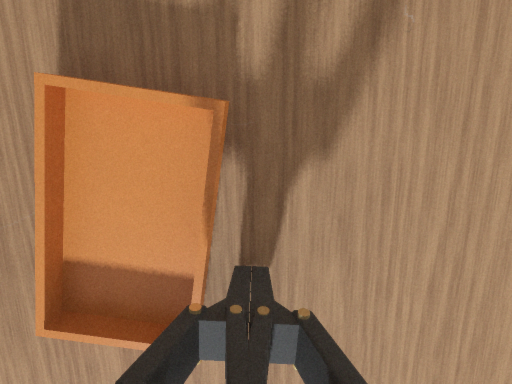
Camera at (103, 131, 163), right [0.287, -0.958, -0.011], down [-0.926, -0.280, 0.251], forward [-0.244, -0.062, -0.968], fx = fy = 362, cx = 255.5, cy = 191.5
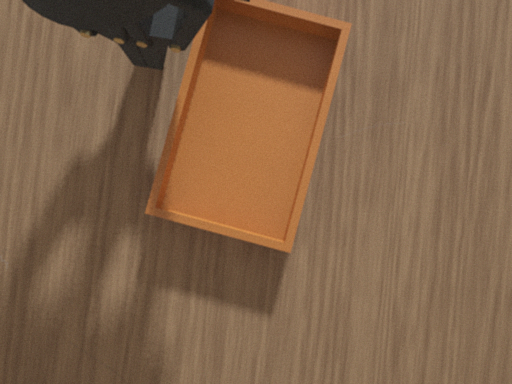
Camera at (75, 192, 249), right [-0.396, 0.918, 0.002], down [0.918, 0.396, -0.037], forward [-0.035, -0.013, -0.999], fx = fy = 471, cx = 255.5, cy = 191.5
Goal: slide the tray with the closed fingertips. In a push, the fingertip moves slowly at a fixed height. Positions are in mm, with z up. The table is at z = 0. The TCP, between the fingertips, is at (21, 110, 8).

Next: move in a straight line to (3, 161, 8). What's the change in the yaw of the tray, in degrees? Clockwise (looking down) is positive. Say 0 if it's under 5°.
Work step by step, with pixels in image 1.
The push goes from (250, 283) to (136, 288).
In image 1, it goes mostly left.
The center of mass is at (132, 219).
The push's line passes below the center of mass.
Pushing left, below the center of mass, turns it clockwise.
Answer: 28

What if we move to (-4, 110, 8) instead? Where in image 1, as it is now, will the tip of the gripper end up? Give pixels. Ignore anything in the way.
(236, 326)
